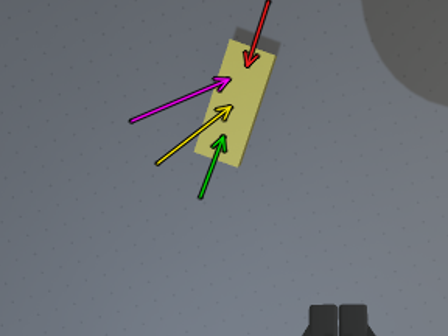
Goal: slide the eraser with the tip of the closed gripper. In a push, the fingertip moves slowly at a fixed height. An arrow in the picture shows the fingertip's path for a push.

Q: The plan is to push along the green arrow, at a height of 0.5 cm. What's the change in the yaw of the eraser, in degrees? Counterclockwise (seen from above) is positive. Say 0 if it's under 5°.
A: 0
